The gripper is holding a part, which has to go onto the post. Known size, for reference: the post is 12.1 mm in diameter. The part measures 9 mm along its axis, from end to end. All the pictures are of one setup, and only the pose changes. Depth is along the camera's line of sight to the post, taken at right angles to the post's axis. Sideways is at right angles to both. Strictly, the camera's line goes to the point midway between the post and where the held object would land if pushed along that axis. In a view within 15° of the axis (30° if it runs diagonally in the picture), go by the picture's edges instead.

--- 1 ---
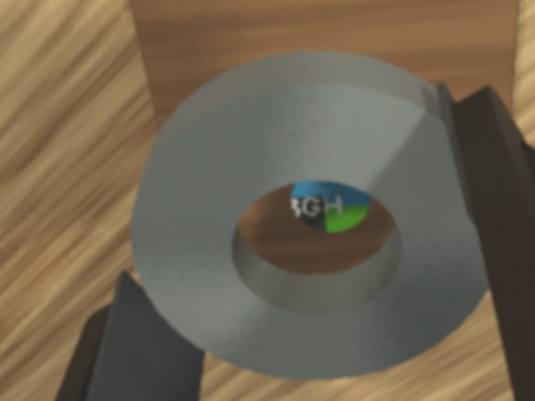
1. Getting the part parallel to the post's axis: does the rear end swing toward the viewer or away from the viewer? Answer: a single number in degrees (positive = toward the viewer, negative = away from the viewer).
0

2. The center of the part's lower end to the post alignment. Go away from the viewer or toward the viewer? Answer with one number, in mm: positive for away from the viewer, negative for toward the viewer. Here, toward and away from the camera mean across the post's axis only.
2.5

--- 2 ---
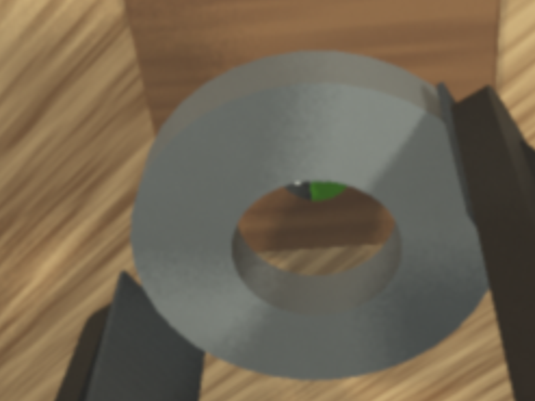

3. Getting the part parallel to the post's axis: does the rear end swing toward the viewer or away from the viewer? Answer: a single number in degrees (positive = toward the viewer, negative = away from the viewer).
0

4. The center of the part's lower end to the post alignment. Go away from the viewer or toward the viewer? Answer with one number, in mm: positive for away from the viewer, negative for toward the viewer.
0.0

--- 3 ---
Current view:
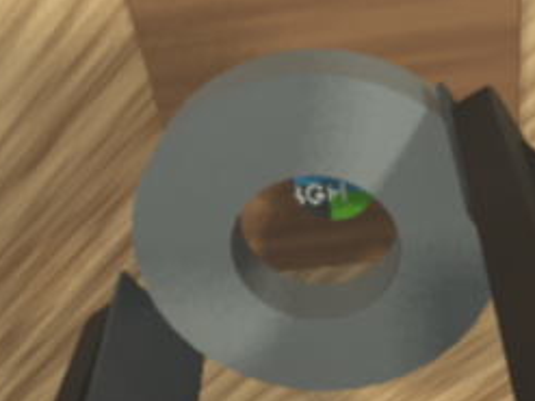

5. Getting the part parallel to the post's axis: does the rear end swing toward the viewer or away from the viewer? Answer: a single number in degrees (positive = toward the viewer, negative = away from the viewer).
-5

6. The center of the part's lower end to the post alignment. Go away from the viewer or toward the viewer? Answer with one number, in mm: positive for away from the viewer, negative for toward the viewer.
-1.0

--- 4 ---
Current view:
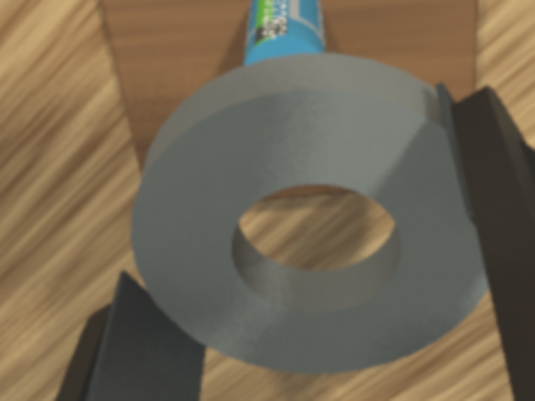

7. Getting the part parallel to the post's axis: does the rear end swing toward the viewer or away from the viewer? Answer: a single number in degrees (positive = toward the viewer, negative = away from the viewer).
6

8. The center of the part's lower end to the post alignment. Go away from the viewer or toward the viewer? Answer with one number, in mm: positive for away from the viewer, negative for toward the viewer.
-16.1

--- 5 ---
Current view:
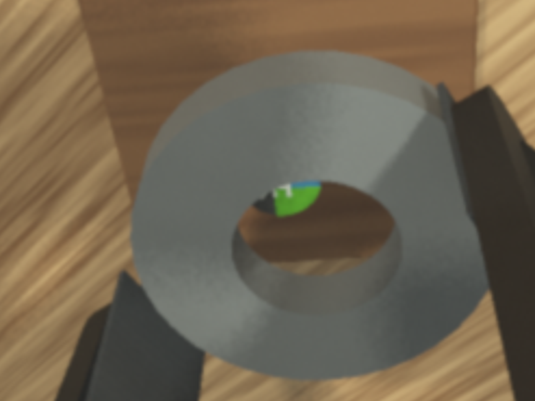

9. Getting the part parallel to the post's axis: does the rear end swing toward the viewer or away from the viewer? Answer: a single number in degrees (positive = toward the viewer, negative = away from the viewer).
0

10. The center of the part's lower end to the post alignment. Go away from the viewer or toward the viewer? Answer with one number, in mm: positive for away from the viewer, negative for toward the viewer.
-2.9

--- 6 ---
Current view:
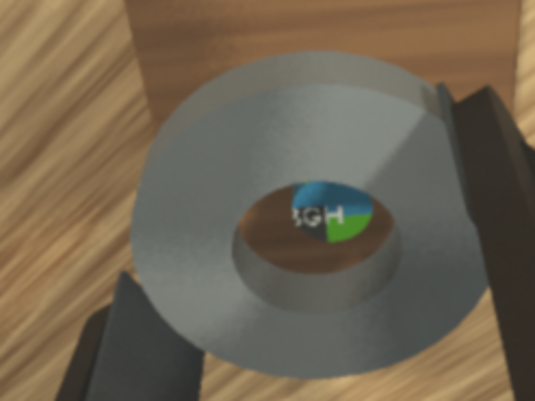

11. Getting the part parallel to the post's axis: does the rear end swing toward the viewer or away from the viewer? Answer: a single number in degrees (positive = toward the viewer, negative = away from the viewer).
0

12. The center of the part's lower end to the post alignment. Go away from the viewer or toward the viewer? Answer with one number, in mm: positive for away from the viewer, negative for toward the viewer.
3.0

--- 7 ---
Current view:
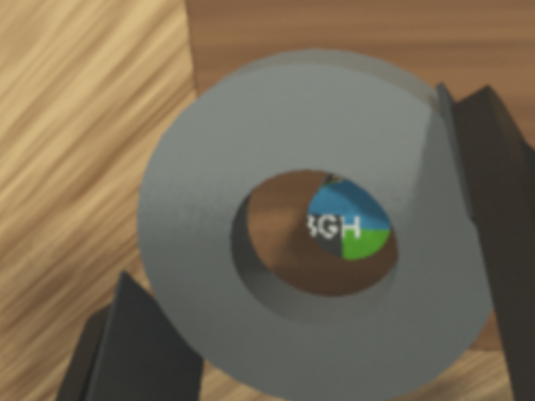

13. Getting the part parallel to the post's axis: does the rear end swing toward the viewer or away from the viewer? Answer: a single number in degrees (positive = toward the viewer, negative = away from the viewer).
0

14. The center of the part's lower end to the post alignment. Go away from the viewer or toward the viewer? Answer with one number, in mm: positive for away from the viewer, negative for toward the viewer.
-2.1

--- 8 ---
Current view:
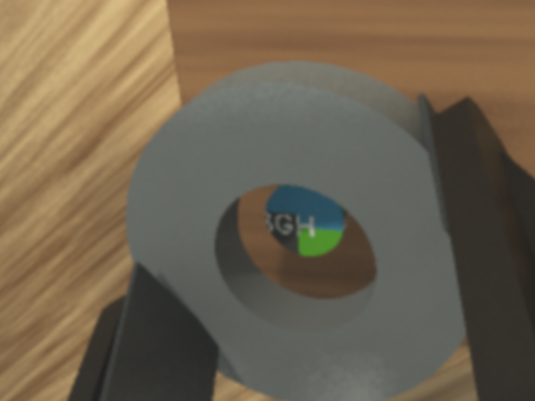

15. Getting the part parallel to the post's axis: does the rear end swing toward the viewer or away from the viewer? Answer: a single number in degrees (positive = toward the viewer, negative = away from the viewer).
0
